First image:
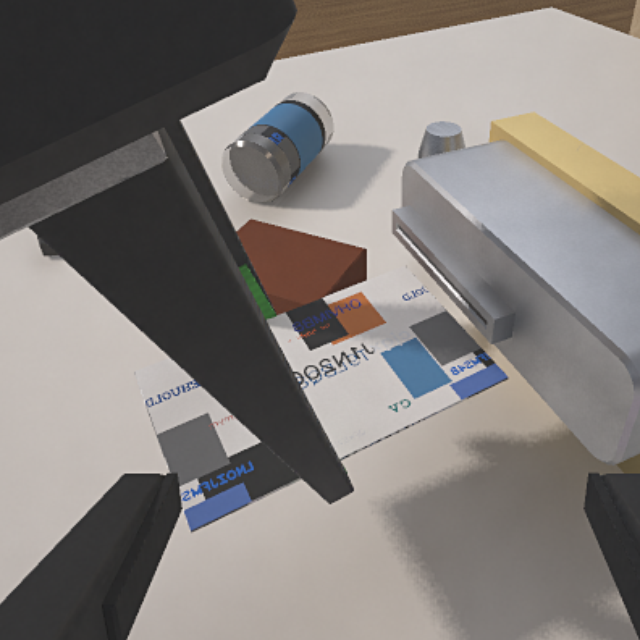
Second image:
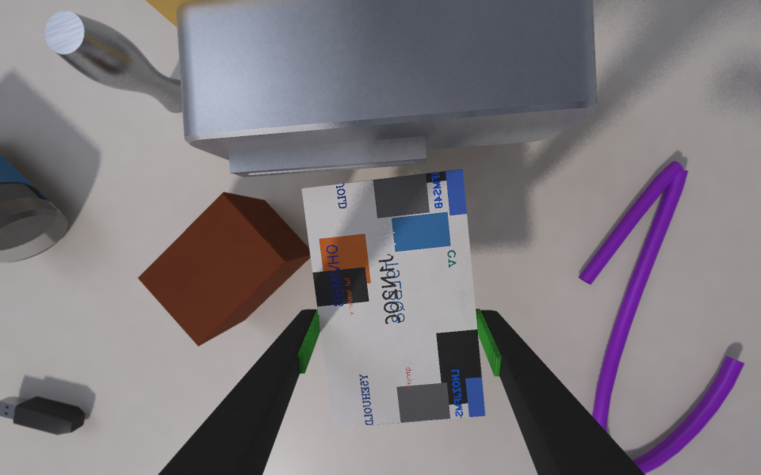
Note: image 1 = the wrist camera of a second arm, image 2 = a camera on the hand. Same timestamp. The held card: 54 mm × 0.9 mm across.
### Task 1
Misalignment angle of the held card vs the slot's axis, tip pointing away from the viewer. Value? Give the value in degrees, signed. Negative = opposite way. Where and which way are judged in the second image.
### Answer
-3.6
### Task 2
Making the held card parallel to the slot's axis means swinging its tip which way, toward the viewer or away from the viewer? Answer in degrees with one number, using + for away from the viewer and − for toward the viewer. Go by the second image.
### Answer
3.6
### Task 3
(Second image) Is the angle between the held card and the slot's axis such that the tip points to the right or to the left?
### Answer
left
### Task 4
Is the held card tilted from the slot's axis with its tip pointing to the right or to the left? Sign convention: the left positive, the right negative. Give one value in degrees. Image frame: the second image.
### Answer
3.5
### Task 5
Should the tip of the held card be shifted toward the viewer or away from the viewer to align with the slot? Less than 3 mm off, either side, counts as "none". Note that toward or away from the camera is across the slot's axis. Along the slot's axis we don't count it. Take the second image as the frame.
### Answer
none
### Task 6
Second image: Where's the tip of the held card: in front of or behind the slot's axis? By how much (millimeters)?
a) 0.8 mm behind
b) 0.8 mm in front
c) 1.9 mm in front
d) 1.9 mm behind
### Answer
d
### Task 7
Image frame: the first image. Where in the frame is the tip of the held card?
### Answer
(452, 316)
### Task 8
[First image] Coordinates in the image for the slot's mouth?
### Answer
(437, 270)
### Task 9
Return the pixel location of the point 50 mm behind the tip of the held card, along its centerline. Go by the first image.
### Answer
(293, 385)
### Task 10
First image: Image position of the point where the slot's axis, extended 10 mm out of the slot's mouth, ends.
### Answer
(407, 279)
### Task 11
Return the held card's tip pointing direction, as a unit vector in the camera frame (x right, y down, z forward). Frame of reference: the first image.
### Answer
[0.88, -0.35, 0.33]
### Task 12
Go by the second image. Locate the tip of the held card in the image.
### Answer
(381, 178)
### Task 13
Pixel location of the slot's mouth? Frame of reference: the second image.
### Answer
(329, 168)
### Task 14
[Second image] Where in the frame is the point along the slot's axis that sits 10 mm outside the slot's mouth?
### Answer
(330, 199)
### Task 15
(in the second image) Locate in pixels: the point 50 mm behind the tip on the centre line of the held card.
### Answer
(397, 323)
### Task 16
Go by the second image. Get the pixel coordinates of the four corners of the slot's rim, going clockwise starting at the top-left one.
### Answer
(248, 173), (411, 161), (411, 162), (251, 174)
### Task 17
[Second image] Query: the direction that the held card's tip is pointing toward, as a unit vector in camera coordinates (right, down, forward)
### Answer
[-0.11, -0.99, -0.08]
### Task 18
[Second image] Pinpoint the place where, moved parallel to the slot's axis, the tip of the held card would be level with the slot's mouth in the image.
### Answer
(380, 167)
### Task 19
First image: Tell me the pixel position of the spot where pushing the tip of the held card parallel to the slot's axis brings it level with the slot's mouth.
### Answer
(463, 313)
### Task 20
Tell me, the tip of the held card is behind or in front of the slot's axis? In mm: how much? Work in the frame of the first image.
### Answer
in front, 9.0 mm
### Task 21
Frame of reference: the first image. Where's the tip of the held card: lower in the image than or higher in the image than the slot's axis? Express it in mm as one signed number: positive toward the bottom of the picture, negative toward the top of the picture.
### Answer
14.4
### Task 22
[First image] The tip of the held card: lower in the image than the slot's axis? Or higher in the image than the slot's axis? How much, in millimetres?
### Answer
lower, 14.4 mm
